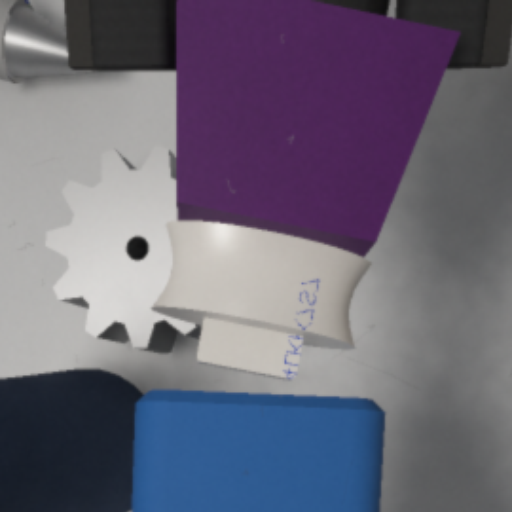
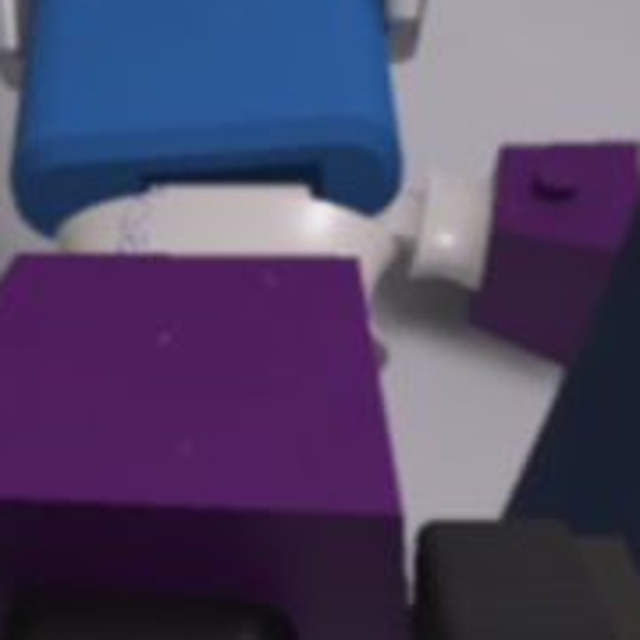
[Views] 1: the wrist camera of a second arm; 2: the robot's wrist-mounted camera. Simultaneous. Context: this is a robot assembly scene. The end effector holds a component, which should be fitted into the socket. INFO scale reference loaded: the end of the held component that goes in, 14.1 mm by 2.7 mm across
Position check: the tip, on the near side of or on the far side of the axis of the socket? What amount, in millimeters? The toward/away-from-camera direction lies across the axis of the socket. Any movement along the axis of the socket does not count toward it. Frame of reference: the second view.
near side, 1.7 mm
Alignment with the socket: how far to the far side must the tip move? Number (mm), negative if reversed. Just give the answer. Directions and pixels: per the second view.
1.7
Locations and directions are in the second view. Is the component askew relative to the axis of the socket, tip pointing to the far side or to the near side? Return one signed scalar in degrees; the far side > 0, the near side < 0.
-1
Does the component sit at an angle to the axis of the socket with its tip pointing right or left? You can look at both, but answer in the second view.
right
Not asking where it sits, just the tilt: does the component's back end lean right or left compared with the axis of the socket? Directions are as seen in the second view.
left
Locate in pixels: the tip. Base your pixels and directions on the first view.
[245, 371]
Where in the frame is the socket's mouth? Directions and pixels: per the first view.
[243, 395]
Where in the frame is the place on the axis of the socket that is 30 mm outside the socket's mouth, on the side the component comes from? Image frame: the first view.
[252, 179]
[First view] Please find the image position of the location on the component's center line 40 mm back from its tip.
[300, 81]
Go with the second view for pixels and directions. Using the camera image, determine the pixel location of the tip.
[231, 197]
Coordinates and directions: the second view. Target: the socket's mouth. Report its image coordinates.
[232, 187]
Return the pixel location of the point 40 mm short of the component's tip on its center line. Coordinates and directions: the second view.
[158, 598]
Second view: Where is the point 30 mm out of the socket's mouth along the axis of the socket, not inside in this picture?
[240, 457]
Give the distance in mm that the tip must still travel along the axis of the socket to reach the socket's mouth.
3.2 mm
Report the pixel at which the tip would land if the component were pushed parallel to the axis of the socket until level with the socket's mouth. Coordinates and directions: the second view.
[230, 172]
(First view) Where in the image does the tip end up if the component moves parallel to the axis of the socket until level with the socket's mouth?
[244, 394]
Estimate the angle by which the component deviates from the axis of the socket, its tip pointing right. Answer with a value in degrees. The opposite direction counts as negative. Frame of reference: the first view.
-8
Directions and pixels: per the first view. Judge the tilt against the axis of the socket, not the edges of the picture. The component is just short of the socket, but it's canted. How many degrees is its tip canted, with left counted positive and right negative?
+8°
